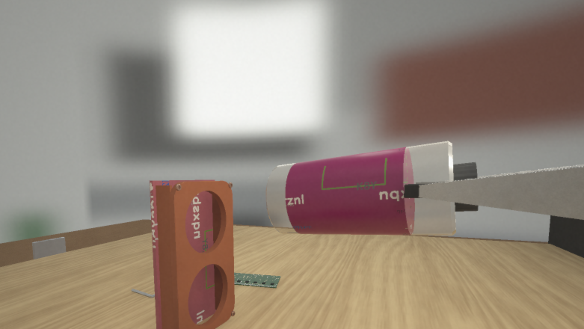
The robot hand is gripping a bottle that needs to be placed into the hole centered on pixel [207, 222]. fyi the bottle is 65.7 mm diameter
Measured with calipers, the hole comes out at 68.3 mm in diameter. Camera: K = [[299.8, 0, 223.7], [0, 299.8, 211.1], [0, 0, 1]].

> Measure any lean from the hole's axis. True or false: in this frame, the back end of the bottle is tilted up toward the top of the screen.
True
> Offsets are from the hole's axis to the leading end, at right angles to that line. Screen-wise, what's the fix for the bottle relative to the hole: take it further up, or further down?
Take it further down on the screen.
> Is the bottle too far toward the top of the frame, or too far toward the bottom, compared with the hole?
Too far toward the top
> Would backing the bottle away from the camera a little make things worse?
Yes
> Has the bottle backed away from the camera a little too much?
Yes
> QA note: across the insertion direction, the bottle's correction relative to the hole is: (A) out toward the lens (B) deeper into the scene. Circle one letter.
A
